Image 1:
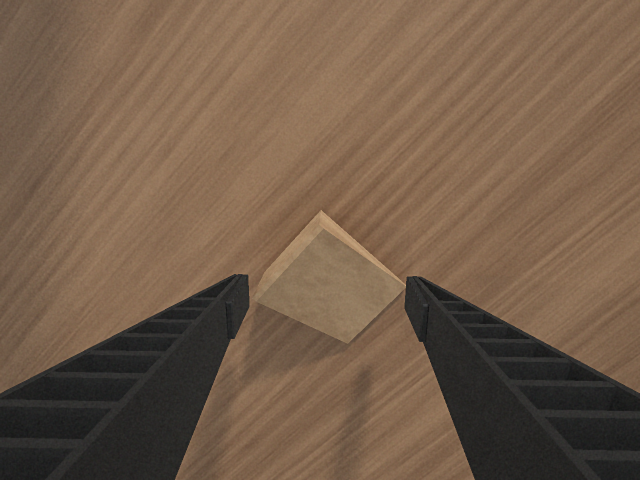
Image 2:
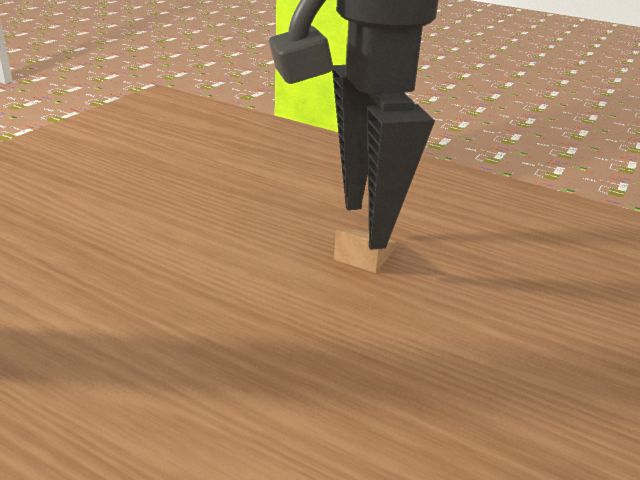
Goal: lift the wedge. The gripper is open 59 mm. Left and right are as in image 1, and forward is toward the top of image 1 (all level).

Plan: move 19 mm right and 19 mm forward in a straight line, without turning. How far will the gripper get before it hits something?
About 3 mm
